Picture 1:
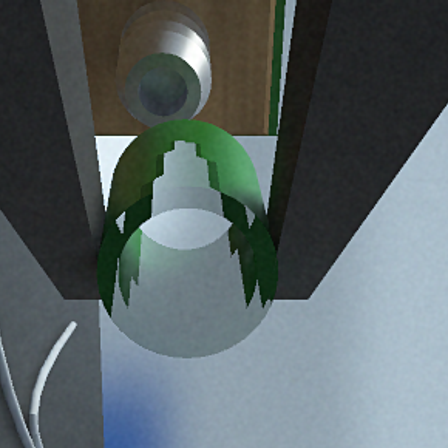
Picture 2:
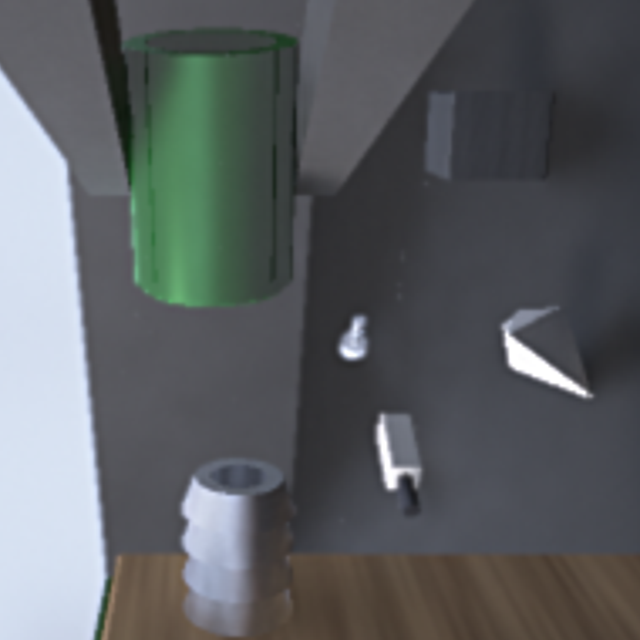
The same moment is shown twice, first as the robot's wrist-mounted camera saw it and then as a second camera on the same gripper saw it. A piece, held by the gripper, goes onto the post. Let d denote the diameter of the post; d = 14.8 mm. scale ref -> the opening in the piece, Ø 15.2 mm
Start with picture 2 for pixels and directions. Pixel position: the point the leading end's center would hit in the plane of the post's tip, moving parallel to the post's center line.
(213, 463)
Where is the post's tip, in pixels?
(239, 476)
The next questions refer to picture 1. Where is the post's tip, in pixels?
(162, 92)
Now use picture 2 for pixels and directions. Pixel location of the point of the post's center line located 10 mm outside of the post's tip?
(239, 403)
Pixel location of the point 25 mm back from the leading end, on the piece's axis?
(211, 73)
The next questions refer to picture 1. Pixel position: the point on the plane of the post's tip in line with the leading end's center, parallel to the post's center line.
(184, 118)
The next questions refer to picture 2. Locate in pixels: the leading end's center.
(213, 277)
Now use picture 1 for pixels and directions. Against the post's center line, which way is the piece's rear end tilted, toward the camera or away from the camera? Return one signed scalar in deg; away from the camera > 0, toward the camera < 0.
-8.7
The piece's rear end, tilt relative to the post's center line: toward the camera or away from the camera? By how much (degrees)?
toward, 8.7°
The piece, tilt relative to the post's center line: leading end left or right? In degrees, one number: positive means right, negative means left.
-0.4
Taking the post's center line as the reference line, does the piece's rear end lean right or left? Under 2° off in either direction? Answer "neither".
neither
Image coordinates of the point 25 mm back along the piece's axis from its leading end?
(187, 264)
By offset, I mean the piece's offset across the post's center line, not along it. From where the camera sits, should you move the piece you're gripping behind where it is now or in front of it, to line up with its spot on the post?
In front
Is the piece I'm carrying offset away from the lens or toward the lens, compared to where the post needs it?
It's offset away from the lens.
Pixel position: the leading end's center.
(184, 195)
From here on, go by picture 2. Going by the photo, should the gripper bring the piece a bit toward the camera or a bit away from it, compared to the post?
A bit toward the camera, 4 mm.
